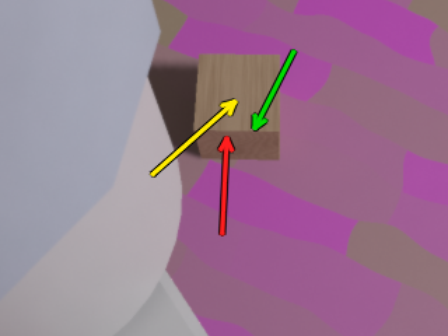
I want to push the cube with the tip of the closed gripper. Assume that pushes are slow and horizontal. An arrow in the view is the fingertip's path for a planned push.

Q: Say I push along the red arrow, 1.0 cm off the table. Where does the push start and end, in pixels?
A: From (222, 233) to (226, 138)

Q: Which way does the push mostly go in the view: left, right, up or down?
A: up

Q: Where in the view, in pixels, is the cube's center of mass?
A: (240, 107)

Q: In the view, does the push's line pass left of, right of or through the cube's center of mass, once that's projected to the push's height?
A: Left of it

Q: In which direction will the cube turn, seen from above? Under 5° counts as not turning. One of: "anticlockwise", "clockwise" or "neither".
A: clockwise
